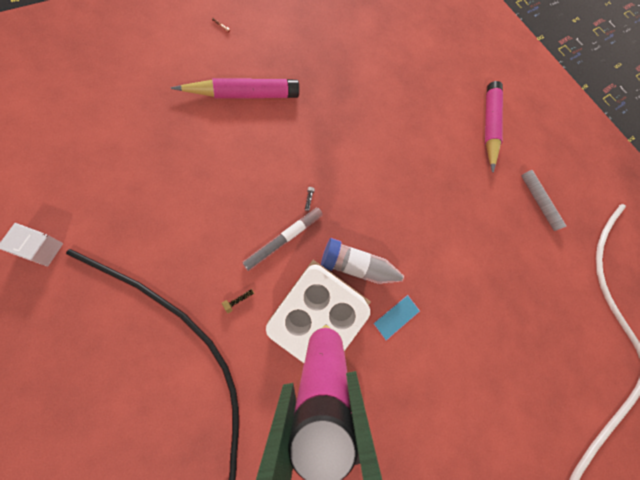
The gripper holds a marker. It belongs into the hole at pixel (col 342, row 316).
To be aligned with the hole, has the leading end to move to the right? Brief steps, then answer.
Leading end at (326, 325), hole at (342, 316)
Gap along the axis ≈ 42.0 mm
Pushed straight in, it lands at (326, 311)
Its miss has a component of 16.1 px to the left
Scale that way ≈ 1.28 px/mm
Offset = 16.1 / 1.28 = 12.6 mm
Answer: Yes
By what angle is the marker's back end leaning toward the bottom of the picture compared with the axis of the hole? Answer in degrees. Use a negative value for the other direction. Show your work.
Leading end at (326, 325)
50 mm back along its center line: (325, 351)
If it were straight, that would be at (326, 351)
The difference has a component of 0.1 px toward the bottom of the picture
At about 2.0 px/mm, that's 0.1 / 2.0 = 0.0 mm
Its back end leans asin(0.0 / 50) = 0° that way
Answer: 0
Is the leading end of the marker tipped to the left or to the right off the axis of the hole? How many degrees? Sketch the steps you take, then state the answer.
Leading end at (326, 325)
50 mm back along its center line: (325, 351)
If it were straight, that would be at (326, 351)
The difference has a component of 0.7 px to the left
At about 2.0 px/mm, that's 0.7 / 2.0 = 0.4 mm
Its back end leans asin(0.4 / 50) = 0° that way
Answer: 0°
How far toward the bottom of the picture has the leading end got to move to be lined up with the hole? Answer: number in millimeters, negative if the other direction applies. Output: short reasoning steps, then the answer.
Leading end at (326, 325), hole at (342, 316)
Gap along the axis ≈ 42.0 mm
Pushed straight in, it lands at (326, 311)
Its miss has a component of 4.5 px toward the top of the picture
Scale that way ≈ 1.28 px/mm
Offset = 4.5 / 1.28 = 3.5 mm
Answer: 3.5
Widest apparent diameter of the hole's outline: 27 px
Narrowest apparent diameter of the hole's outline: 27 px
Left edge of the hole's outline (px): (328, 315)
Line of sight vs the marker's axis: 15°
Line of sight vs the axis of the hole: 13°
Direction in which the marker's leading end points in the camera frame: [0.03, 0.00, 1.00]
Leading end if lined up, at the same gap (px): (345, 330)
